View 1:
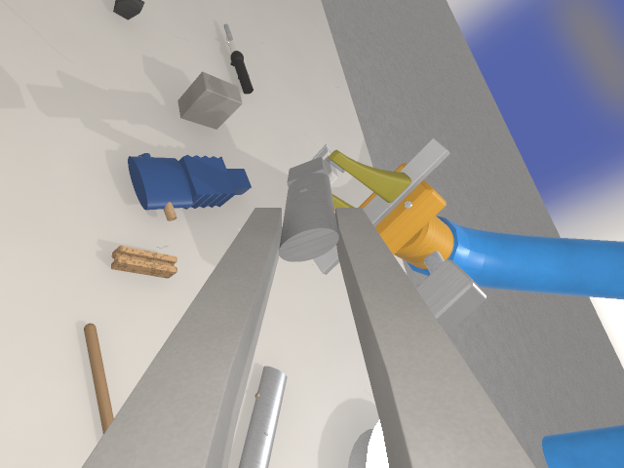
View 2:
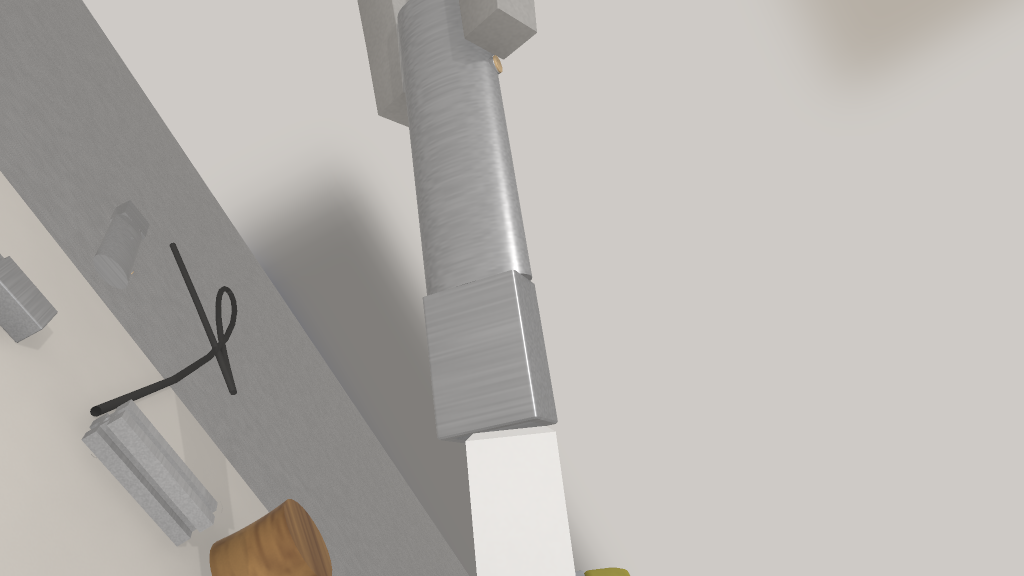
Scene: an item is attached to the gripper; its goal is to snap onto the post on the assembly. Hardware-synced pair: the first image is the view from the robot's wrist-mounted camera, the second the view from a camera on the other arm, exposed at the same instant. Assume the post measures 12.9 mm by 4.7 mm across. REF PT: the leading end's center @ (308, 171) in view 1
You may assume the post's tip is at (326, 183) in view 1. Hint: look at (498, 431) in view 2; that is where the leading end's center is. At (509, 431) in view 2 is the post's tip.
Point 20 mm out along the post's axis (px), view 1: (328, 194)
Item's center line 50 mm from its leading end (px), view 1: (308, 203)
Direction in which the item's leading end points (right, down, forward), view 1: [0.00, -0.38, 0.92]
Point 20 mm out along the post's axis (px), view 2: (495, 303)
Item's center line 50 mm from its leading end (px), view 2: (462, 167)
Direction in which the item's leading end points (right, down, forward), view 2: [0.14, 0.93, -0.35]
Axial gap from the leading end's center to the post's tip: 2.2 mm
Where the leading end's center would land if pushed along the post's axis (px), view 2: (499, 445)
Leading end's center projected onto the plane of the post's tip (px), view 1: (308, 170)

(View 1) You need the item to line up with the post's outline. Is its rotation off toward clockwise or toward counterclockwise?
It's off toward clockwise.

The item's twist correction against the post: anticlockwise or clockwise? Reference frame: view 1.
The twist correction is anticlockwise.

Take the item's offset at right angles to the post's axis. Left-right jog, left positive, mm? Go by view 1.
-9.5 mm

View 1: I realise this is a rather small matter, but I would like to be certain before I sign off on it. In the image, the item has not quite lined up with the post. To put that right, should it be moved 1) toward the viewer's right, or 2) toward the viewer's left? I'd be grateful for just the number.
1

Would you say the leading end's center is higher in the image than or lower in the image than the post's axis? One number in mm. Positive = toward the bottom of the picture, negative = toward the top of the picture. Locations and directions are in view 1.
-7.1

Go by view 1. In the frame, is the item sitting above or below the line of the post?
Above

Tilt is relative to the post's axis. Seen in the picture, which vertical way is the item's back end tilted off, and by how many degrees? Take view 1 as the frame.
Down, 3°

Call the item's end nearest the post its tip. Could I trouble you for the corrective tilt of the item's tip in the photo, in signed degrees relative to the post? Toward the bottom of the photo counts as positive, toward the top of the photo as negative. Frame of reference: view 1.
+3°

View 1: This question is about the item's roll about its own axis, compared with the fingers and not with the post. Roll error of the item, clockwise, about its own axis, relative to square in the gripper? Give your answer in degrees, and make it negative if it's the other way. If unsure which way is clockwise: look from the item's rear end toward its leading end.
-21

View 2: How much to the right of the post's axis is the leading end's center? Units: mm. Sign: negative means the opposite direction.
-1.7

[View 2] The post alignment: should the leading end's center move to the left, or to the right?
Right

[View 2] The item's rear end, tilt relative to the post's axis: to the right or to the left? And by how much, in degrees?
Left, 2 degrees
